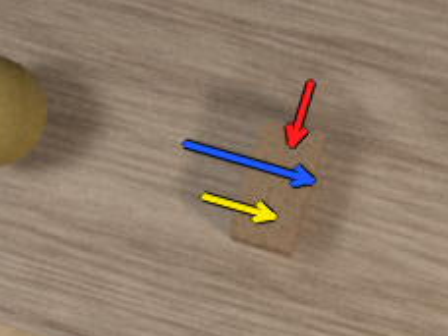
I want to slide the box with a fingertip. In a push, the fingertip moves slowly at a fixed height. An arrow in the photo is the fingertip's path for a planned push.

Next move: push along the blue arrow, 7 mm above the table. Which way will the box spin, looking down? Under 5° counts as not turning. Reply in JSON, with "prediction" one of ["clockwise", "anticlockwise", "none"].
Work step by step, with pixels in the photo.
The push goes from (186, 144) to (311, 180).
In the photo, it goes mostly right.
The center of mass is at (277, 189).
The push's line passes above the center of mass.
Pushing right, above the center of mass, turns it clockwise.
Answer: {"prediction": "clockwise"}
